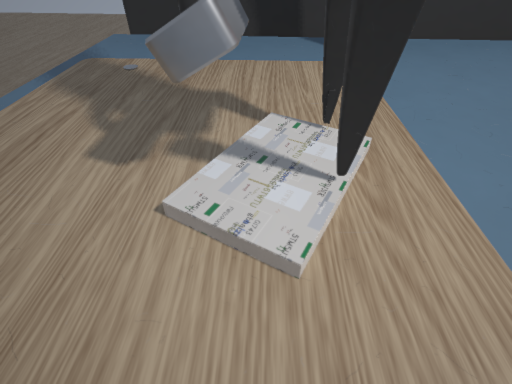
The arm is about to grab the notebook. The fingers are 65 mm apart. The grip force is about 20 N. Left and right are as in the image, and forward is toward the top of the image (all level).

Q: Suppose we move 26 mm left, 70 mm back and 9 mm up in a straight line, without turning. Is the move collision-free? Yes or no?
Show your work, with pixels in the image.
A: Path of the gripper's tip: (332, 145) to (311, 201)
Height above the table: 17 mm to 26 mm
Nothing is in the way.
Answer: Yes
